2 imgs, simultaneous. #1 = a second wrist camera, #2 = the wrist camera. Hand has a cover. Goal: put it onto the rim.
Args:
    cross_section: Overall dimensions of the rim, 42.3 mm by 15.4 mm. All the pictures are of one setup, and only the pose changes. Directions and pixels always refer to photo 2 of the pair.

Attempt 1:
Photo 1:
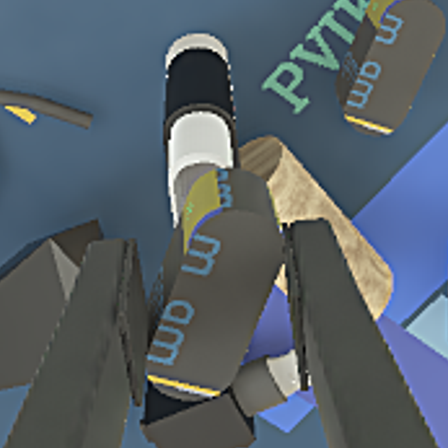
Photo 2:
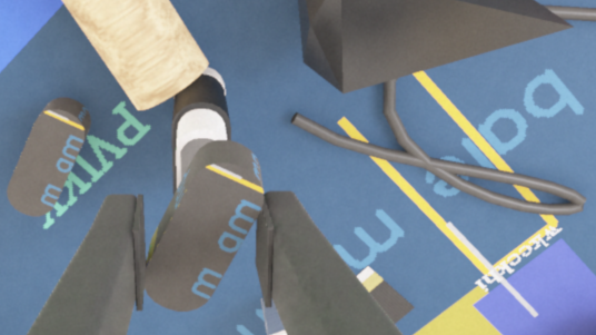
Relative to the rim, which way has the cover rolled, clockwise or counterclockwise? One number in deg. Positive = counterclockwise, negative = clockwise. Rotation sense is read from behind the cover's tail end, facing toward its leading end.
-26

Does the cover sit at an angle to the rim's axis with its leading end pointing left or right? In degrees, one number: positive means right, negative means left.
2

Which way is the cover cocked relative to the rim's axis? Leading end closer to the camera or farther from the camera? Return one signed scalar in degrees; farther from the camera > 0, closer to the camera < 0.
-1

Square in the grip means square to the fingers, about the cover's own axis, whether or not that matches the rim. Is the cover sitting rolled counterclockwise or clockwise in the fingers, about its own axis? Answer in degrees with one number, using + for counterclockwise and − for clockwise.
-26
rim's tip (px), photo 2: (202, 196)
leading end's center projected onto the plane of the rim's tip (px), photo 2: (202, 196)

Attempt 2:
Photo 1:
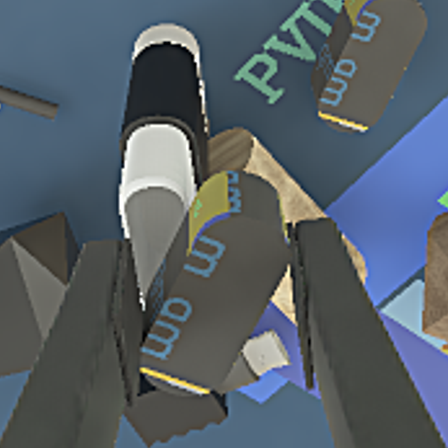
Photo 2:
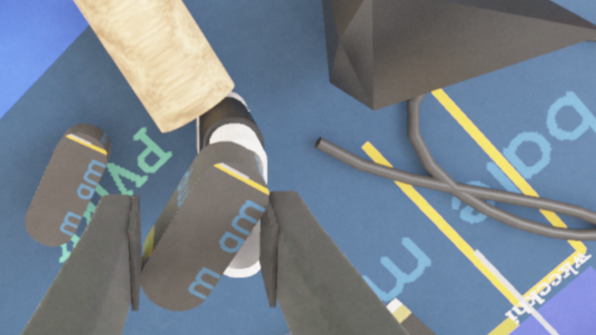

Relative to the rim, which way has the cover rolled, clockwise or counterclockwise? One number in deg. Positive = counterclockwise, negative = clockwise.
-31

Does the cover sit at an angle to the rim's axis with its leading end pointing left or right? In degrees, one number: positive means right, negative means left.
1

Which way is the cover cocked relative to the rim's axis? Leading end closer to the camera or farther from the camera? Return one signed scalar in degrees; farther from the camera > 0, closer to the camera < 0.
-5

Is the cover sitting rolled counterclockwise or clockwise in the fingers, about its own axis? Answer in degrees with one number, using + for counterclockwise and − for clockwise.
-31
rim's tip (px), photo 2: (239, 210)
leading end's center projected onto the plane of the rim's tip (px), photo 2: (200, 209)

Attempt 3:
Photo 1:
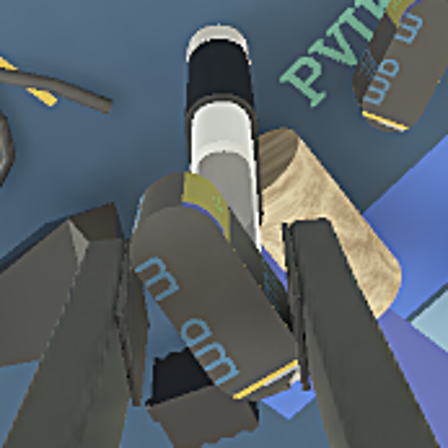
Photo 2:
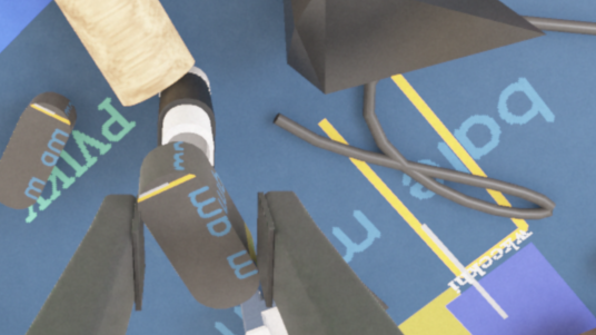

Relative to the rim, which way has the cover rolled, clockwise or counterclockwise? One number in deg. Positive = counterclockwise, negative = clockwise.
28

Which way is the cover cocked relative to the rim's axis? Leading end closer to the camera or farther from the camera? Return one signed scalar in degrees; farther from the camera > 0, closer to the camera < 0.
-9

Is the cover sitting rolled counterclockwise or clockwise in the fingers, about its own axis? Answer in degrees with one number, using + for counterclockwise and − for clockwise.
26
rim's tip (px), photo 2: (186, 189)
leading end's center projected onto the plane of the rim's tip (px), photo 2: (197, 188)
